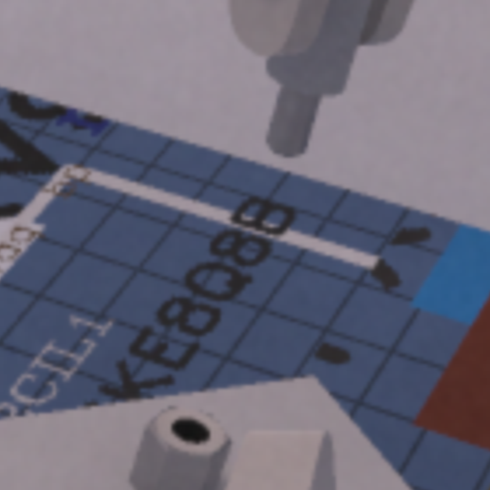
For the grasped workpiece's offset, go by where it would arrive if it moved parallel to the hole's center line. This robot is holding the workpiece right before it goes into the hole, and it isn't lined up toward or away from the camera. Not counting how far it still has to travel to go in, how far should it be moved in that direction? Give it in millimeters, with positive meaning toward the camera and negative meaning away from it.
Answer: +2.4 mm
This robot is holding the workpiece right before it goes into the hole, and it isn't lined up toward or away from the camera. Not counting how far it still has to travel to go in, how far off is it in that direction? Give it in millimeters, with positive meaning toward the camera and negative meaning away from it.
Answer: -2.4 mm
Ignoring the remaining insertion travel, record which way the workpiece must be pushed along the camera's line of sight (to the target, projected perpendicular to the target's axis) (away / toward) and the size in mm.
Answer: Toward, 2.4 mm
